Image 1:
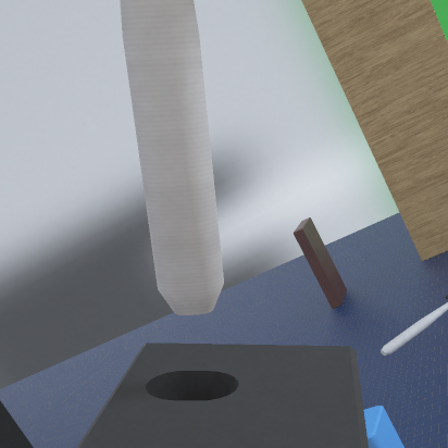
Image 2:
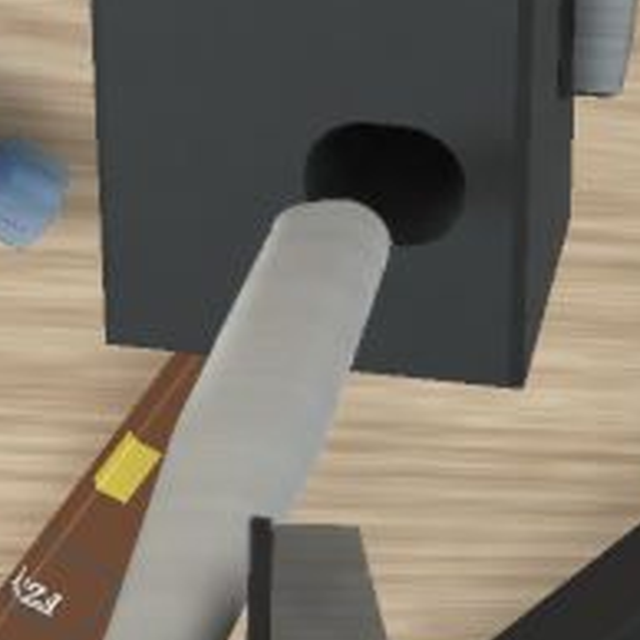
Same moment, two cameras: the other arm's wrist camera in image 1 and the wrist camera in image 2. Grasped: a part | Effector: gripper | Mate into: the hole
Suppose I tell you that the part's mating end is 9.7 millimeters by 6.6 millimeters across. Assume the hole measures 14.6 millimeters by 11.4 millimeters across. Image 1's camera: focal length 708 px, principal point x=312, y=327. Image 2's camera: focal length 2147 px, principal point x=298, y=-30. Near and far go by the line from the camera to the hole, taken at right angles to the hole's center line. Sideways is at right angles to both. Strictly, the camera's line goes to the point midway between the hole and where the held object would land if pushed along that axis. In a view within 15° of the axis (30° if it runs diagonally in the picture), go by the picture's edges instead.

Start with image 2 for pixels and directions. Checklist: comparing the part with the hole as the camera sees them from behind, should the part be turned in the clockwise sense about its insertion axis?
Yes

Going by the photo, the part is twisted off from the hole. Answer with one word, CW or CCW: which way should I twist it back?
CW

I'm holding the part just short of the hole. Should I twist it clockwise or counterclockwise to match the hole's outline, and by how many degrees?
Clockwise, 4 degrees.

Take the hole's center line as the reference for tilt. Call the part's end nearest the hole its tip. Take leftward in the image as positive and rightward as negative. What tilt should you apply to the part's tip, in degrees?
-2°

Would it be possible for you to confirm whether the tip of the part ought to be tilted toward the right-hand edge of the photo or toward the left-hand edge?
It ought to be tilted toward the right-hand edge.

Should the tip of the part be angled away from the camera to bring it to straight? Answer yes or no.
no

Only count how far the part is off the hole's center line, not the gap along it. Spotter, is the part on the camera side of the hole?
Yes

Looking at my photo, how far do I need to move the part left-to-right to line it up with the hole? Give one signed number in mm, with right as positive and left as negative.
+2 mm
